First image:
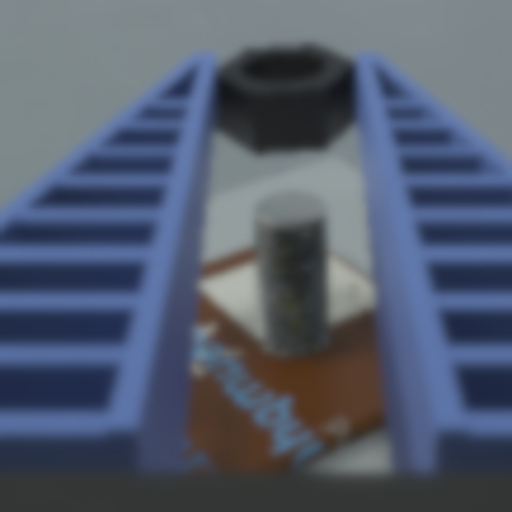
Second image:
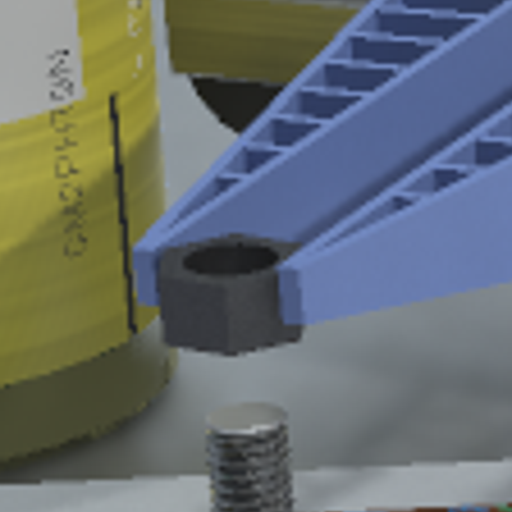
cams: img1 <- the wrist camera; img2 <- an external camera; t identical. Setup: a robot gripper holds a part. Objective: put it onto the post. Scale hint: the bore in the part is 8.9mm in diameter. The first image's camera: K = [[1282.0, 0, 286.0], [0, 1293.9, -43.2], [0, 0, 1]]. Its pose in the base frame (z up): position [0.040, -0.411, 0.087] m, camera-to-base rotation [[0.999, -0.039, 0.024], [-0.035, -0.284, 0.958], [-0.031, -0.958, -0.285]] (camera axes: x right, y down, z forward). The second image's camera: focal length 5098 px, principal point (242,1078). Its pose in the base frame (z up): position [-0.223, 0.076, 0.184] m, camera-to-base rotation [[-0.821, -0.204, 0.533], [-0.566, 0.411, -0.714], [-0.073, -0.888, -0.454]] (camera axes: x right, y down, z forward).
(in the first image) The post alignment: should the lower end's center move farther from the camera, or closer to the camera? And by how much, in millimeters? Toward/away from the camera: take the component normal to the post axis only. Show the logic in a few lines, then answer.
The first image: lower end at (287,128), post at (290,206)
The second image: lower end at (234,330), post at (245,415)
Let g be the gap along the axis, d the offset away from the first image's camera, and s the offset to the right in the first image
s ≈ 0.0 mm
In the first image it looks 7.9 mm out along the axis: 0.89 g + 0.46 d = 7.9
In the second image it looks 7.9 mm out along the axis: 0.94 g - 0.27 d + 0.2 s = 7.9
Solving: g = 8.6 mm, d = 0.6 mm
Final answer: Closer, 0.6 mm
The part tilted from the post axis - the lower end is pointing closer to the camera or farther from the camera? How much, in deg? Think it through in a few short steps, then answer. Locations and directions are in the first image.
If it were straight, the part would be seen about 66° from end-on
It's seen about 66° from end-on
Its upper end leans 66 - 66 = 0°
Final answer: 0 deg
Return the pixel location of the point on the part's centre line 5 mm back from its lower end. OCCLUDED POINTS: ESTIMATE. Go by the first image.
(285,83)
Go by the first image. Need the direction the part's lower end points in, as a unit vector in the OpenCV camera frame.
[0.06, 0.96, 0.28]
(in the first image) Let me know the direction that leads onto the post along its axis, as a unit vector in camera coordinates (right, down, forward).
[0.03, 0.96, 0.29]
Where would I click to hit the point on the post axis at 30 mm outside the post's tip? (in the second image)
(221,101)
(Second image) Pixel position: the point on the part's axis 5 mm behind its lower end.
(231,278)
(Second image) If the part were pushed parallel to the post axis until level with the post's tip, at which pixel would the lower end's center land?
(241,417)
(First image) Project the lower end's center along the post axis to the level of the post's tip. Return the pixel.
(290,203)
